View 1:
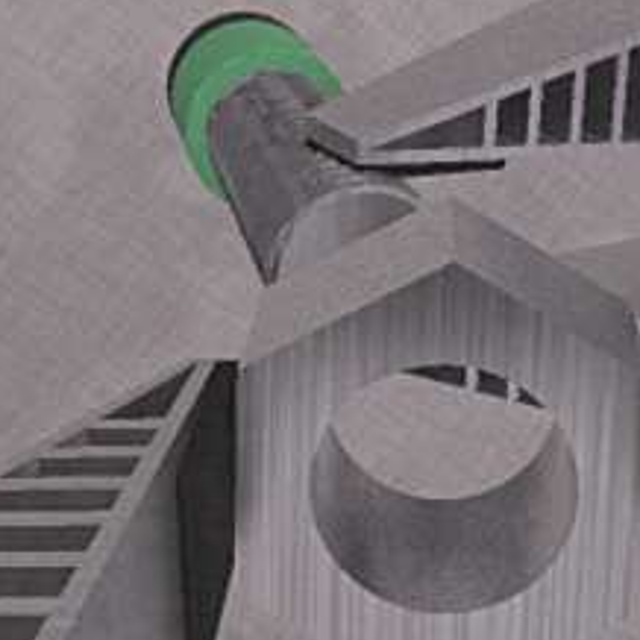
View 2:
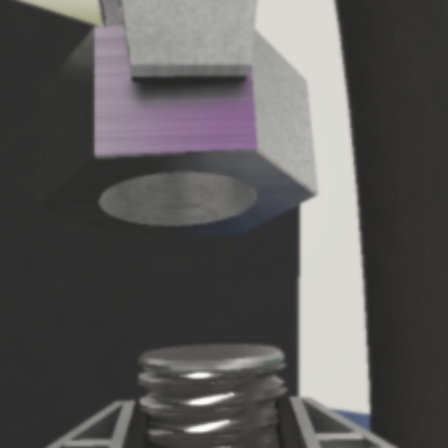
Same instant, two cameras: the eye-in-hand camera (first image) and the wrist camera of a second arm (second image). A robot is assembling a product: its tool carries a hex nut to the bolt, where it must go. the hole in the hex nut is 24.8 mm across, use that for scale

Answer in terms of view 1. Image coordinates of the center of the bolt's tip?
(364, 277)
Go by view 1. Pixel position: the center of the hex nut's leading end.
(441, 392)
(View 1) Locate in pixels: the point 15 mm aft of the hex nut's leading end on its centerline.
(443, 462)
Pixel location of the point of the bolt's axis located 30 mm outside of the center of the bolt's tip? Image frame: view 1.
(430, 381)
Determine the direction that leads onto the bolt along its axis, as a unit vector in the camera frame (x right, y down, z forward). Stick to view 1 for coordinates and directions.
[-0.25, -0.17, 0.95]
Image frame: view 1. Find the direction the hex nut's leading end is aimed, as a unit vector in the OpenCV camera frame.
[0.02, -0.17, 0.99]
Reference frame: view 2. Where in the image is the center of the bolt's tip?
(210, 352)
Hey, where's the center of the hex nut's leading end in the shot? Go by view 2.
(178, 201)
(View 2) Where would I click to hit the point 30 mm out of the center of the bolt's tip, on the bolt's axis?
(203, 164)
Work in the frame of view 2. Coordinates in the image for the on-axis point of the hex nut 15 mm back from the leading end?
(175, 115)
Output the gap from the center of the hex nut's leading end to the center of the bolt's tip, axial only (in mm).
24.0
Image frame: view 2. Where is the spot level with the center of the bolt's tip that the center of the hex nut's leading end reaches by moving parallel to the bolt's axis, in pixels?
(183, 355)
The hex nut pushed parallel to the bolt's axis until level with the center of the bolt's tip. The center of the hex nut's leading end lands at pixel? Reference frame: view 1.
(387, 308)
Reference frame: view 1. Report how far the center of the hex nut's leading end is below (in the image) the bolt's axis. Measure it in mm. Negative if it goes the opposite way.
+4.4
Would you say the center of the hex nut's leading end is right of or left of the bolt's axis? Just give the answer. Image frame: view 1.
right
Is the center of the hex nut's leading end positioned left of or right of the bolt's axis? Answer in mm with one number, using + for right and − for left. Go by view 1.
+3.0
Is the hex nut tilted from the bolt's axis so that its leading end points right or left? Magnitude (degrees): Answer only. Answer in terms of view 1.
16° right
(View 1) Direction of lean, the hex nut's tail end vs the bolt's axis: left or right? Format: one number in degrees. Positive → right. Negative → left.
-16
